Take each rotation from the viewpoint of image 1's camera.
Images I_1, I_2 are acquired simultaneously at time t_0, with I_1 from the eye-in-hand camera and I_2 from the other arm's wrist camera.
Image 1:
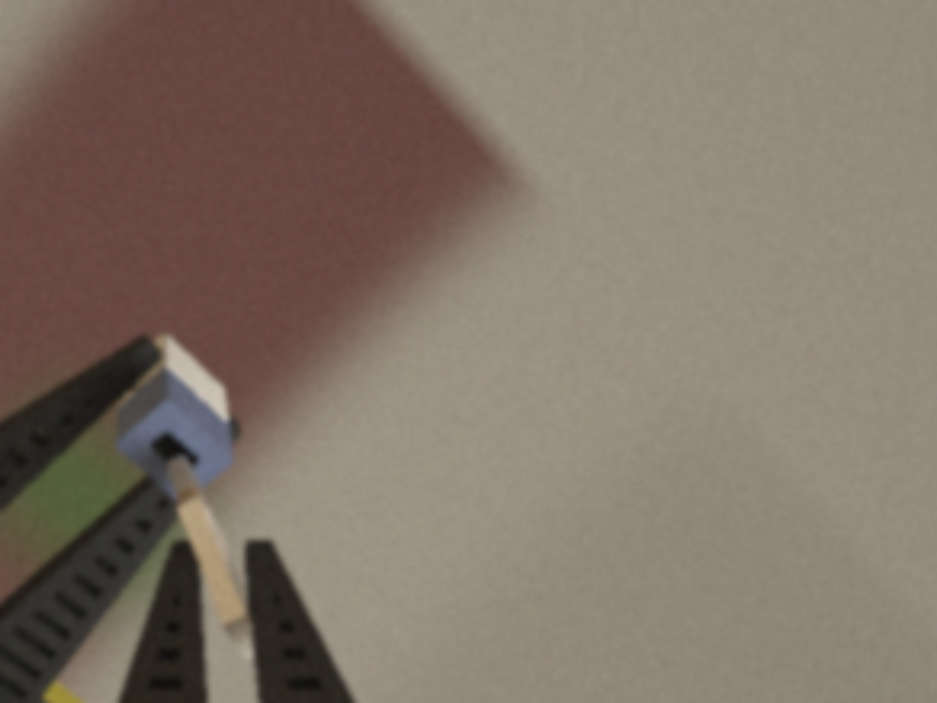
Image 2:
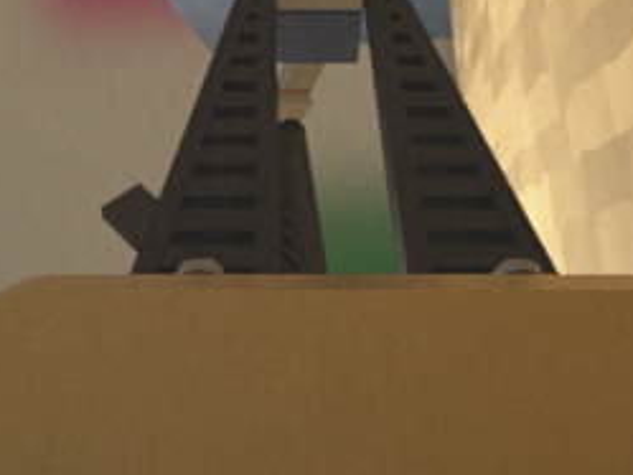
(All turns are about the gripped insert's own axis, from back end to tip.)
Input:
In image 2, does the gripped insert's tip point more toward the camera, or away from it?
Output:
toward

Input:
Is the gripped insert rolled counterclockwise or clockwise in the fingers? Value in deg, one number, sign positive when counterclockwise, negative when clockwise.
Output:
+24
